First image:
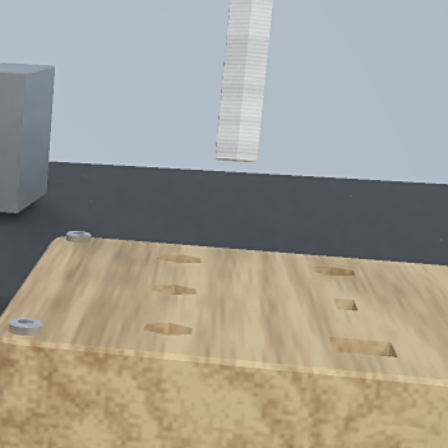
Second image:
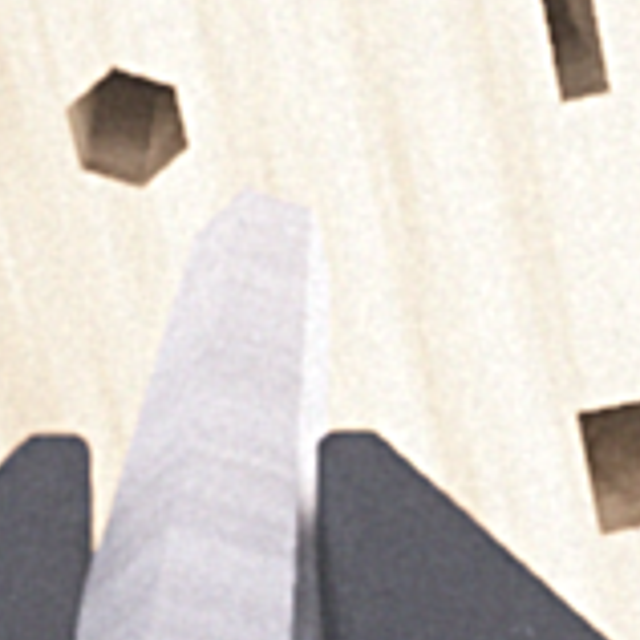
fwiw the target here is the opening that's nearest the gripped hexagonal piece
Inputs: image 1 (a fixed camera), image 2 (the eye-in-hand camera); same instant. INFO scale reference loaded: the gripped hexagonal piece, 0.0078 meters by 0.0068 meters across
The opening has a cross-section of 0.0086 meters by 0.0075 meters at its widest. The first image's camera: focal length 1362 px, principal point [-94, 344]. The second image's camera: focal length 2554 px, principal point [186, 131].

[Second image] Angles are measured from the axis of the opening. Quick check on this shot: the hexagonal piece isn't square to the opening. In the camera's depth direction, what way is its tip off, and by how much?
Away from the camera, 7.1°
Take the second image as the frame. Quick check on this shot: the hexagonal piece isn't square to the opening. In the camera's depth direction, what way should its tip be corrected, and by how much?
Toward the camera, 7.1°
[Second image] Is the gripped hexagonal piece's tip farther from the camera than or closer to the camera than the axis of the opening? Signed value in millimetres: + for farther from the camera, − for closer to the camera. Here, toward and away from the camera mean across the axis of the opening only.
0.0
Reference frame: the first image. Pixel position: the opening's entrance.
[174, 289]
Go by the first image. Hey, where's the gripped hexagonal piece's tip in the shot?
[235, 161]
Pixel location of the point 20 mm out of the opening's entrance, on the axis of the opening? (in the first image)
[185, 176]
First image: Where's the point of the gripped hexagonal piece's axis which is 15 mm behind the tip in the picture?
[244, 71]
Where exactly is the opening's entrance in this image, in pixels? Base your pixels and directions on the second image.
[128, 128]
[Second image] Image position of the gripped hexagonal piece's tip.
[260, 253]
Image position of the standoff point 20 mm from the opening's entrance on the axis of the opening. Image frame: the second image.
[111, 220]
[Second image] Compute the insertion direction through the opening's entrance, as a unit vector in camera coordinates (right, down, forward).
[0.03, -0.27, 0.96]
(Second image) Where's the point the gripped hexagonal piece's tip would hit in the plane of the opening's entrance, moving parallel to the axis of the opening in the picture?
[260, 139]
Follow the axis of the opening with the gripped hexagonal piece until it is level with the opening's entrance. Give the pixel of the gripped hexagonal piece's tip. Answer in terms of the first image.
[221, 296]
